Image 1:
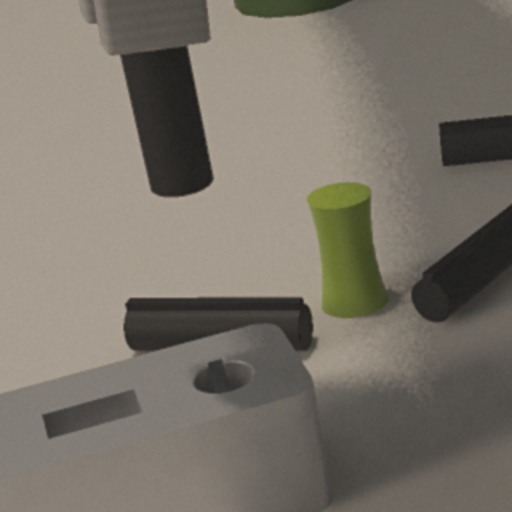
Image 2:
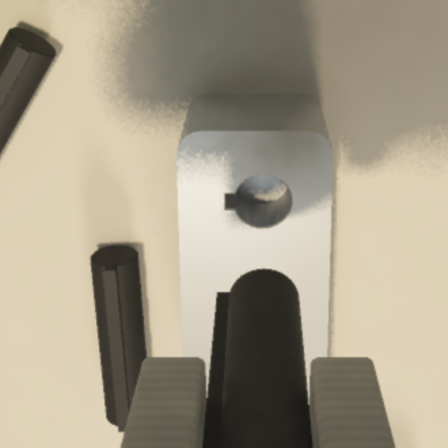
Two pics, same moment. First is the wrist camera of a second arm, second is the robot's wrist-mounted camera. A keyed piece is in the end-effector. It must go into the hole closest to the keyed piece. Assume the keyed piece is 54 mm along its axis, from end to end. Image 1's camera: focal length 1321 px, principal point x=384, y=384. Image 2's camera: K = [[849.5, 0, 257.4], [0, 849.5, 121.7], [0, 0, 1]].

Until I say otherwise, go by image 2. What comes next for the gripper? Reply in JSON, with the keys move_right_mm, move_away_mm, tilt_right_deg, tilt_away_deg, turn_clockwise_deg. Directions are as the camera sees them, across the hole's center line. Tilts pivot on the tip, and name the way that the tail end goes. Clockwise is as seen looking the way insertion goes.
{"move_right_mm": 0.0, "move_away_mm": 0.0, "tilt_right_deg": 0, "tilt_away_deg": 0, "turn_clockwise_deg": 0}

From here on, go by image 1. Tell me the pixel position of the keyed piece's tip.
x=182, y=185

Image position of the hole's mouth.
x=223, y=376

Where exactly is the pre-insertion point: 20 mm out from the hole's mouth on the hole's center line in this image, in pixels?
x=207, y=301

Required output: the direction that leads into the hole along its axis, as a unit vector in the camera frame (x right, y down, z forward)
[0.12, 0.85, 0.52]

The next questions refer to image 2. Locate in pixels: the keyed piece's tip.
x=263, y=299

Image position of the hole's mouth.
x=262, y=201

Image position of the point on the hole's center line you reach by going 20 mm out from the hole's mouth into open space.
x=263, y=236

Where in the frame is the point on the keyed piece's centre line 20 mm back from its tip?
x=264, y=357

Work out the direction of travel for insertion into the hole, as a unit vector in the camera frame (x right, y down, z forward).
[0.00, -0.30, 0.95]

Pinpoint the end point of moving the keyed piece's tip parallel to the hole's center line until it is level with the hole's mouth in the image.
x=262, y=201

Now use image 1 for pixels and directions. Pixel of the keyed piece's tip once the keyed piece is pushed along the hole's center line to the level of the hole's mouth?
x=223, y=376
